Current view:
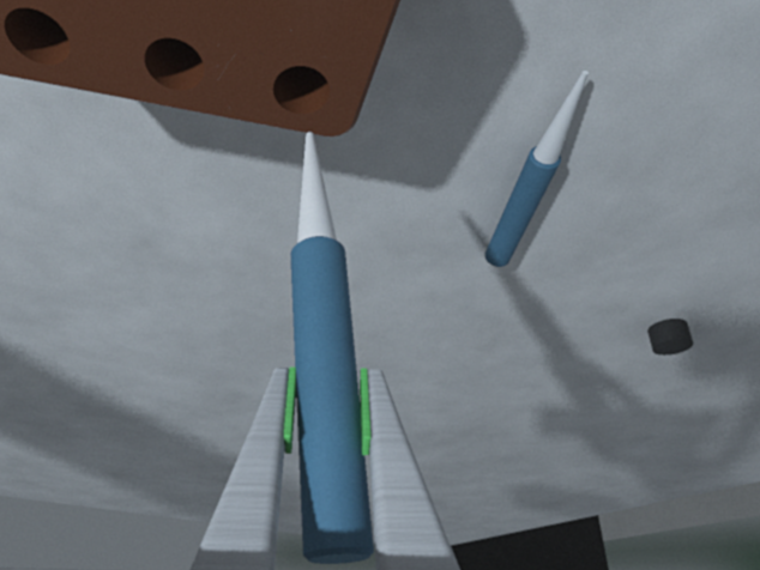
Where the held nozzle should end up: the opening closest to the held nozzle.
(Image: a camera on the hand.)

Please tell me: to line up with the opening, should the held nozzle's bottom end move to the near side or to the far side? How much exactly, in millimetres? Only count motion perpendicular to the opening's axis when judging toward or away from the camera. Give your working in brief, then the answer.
Tip at [309, 135], opening at [301, 90]
Gap along the axis ≈ 22.1 mm
Pushed straight in, it lands at [311, 79]
Its miss has a component of 11.8 px to the near side
Scale that way ≈ 2.97 px/mm
Offset = 11.8 / 2.97 = 4.0 mm
Answer: 4.0 mm to the far side

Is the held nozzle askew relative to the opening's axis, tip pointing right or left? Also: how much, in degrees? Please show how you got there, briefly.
Tip at [309, 135]
50 mm back along its center line: [320, 289]
If it were straight, that would be at [303, 291]
The difference has a component of 16.5 px right
At about 4.34 px/mm, that's 16.5 / 4.34 = 3.8 mm
Its rear end leans asin(3.8 / 50) = 4° that way, so its tip points left
Answer: 4° left

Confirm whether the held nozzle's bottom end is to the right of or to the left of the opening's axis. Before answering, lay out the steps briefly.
Tip at [309, 135], opening at [301, 90]
Gap along the axis ≈ 22.1 mm
Pushed straight in, it lands at [311, 79]
Its miss has a component of 10.1 px right
Scale that way ≈ 3.46 px/mm
Offset = 10.1 / 3.46 = 2.9 mm
Answer: Right

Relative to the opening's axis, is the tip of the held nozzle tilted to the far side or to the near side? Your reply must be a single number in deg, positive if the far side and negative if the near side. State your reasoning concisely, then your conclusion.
Tip at [309, 135]
50 mm back along its center line: [320, 289]
If it were straight, that would be at [303, 291]
The difference has a component of 1.4 px to the near side
At about 2.39 px/mm, that's 1.4 / 2.39 = 0.6 mm
Its rear end leans asin(0.6 / 50) = 1° that way, so its tip points to the far side
Answer: 1

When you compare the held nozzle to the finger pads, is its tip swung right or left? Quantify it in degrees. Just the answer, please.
4° left

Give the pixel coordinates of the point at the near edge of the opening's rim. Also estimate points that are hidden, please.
[302, 65]

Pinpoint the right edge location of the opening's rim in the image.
[329, 92]

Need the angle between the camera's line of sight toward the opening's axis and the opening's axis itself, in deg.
39

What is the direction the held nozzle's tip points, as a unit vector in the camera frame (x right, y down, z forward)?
[-0.05, -0.88, 0.46]

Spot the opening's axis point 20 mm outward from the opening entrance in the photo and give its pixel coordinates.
[298, 140]

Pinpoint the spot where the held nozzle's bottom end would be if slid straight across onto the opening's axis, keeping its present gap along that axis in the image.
[298, 145]
